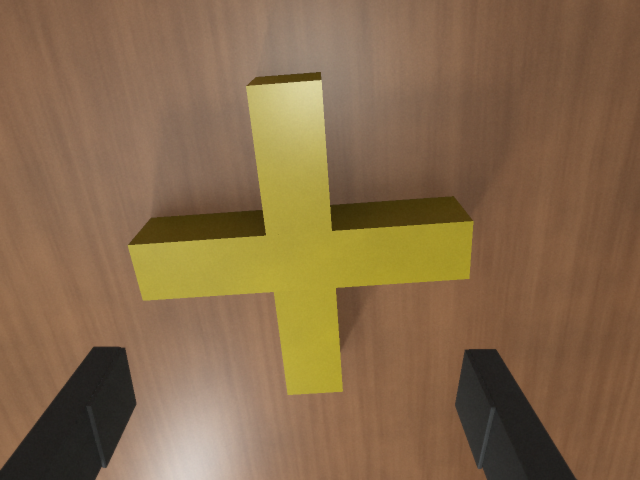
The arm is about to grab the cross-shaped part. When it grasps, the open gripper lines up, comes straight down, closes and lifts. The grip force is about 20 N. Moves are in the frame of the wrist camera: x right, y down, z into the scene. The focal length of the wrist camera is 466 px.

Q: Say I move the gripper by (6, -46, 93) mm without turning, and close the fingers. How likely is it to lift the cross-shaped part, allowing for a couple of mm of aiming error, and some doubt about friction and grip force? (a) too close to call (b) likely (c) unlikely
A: c

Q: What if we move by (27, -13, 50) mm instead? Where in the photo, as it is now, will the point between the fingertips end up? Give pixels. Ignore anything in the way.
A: (366, 310)

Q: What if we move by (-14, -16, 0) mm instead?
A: (251, 325)

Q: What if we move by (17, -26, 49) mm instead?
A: (342, 280)

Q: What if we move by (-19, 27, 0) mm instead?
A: (234, 462)
